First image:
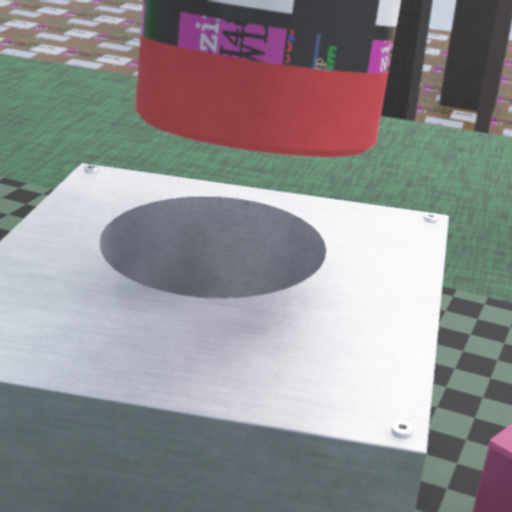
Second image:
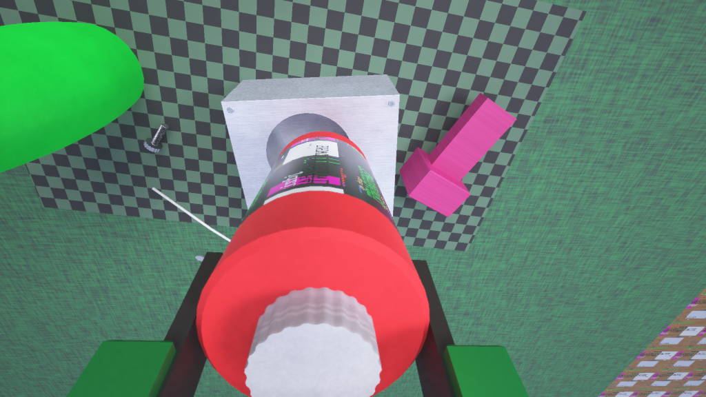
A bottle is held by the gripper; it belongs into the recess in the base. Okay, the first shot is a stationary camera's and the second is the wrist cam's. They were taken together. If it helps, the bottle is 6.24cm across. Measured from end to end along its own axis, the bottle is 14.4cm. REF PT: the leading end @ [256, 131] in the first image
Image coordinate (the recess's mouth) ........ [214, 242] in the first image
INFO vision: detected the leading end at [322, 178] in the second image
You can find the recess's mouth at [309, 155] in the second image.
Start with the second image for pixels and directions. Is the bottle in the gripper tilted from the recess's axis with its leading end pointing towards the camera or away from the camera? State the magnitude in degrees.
away, 12°
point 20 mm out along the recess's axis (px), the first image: [216, 175]
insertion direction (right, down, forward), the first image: [-0.08, 0.83, 0.55]
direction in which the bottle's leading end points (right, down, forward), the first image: [-0.14, 0.91, 0.38]
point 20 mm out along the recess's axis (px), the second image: [307, 167]
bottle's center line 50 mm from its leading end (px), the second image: [321, 209]
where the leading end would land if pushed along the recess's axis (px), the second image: [324, 155]
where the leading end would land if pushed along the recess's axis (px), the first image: [250, 249]

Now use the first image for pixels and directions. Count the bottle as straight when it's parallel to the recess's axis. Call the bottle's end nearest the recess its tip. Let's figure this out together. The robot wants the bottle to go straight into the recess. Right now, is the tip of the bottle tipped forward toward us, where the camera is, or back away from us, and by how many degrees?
Forward toward us, 11 degrees.
